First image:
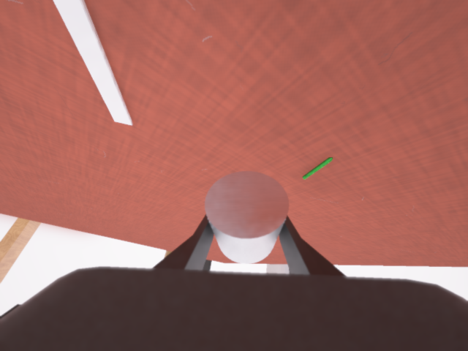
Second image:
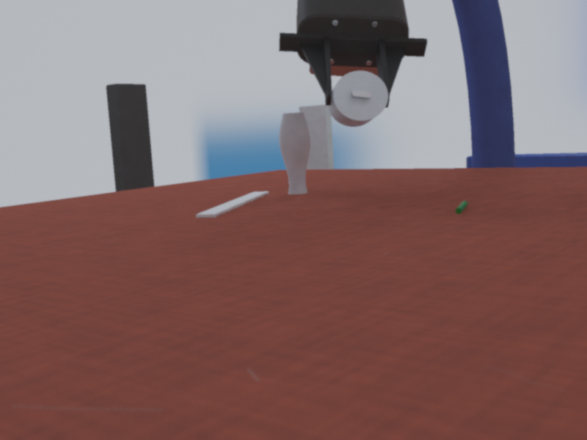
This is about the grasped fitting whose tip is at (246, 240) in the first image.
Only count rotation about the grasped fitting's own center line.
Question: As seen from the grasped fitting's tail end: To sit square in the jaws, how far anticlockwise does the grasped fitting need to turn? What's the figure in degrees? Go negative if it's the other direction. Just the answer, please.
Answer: -4
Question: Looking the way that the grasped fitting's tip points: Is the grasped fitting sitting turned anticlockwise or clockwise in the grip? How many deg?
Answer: Anticlockwise, 4°
